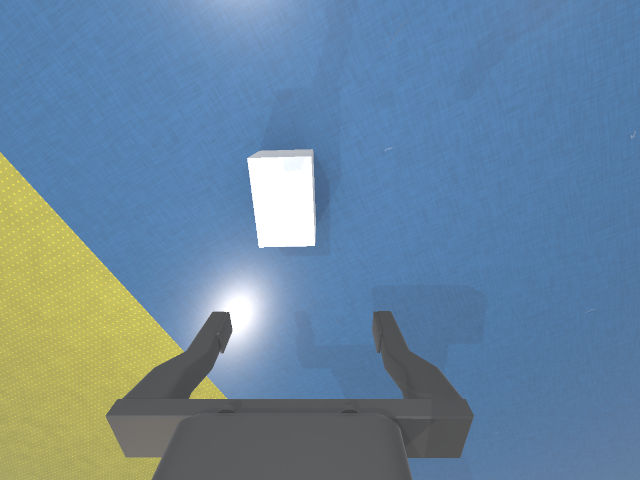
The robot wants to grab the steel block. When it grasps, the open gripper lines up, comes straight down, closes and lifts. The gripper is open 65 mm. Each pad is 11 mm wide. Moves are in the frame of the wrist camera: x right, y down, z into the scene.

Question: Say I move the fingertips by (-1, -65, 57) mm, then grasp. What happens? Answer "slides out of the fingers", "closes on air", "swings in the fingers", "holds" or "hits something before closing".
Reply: holds

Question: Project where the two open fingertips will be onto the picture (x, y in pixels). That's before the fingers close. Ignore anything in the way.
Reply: (256, 198) and (354, 197)

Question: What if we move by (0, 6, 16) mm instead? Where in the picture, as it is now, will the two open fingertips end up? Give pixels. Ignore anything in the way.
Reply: (241, 323) and (366, 323)

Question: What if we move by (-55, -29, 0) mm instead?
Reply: (112, 258) and (253, 258)
